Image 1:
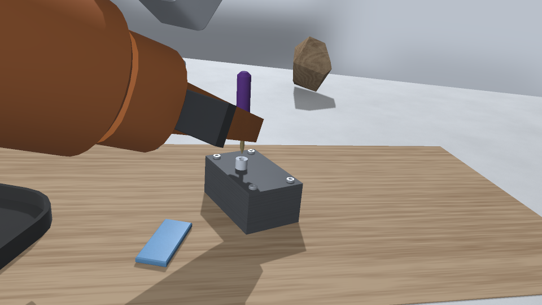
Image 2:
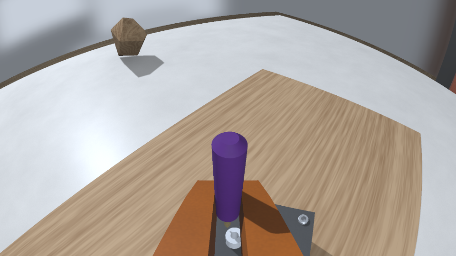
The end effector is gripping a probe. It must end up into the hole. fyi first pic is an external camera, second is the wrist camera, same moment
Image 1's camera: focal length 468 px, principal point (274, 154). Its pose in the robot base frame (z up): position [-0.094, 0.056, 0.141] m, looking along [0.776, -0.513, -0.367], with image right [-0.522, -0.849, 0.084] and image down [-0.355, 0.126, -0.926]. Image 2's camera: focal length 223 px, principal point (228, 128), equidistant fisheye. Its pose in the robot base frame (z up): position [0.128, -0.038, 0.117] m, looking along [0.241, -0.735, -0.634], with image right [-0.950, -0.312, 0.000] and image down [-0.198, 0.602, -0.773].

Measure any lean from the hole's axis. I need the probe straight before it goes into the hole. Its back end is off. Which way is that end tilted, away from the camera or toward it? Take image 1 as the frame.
Toward the camera.

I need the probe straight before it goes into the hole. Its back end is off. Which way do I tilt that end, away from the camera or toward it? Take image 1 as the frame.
Away from the camera.

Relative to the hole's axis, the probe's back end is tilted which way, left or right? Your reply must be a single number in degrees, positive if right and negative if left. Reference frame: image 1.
-2

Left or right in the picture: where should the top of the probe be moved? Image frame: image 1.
Right

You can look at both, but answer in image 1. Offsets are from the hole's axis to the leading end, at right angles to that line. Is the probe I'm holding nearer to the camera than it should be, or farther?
It's farther than it should be.

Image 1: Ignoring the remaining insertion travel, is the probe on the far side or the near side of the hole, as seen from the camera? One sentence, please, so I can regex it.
It is on the far side.
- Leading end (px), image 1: (241, 153)
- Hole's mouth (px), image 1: (241, 158)
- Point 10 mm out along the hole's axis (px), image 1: (242, 143)
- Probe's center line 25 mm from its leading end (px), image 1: (243, 115)
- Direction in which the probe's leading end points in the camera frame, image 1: [-0.05, 0.91, 0.42]
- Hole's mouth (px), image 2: (234, 235)
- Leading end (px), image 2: (227, 227)
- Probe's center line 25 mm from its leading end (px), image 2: (228, 198)
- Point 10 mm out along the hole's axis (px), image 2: (235, 225)
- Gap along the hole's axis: 1.4 mm
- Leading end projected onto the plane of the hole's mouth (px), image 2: (227, 228)
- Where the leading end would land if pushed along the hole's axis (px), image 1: (241, 156)

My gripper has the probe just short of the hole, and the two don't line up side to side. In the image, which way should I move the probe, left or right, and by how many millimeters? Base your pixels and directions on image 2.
Right, 3.0 mm

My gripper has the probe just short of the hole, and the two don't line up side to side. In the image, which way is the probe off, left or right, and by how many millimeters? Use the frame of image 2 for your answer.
Left, 3.0 mm
